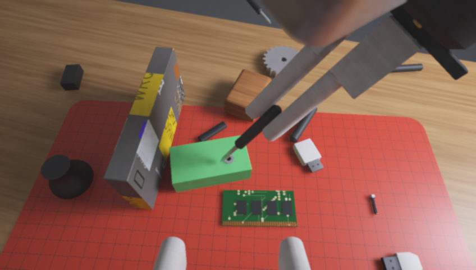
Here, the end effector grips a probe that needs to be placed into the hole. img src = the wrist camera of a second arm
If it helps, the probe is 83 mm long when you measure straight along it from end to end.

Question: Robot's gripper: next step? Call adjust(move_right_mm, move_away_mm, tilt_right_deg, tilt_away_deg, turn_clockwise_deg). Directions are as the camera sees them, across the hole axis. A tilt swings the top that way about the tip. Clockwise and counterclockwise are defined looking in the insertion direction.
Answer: adjust(7.9, 3.2, -33, -6, 0)
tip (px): (220, 161)
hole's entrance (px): (228, 158)
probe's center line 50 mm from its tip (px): (252, 132)
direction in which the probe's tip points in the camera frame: [-0.55, 0.54, 0.64]
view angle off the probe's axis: 43.6°
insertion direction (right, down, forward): [-0.01, 0.52, 0.85]
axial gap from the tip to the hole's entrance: 1 mm
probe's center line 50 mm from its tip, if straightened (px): (217, 133)
